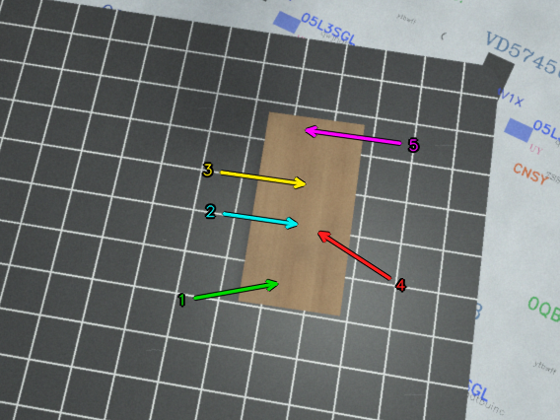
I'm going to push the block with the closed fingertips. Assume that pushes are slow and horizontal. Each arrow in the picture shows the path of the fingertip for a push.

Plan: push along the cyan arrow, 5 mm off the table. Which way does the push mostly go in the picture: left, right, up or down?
right

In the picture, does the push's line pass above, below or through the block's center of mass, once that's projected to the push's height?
Through it

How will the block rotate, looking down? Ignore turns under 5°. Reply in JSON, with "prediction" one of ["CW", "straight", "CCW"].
{"prediction": "straight"}
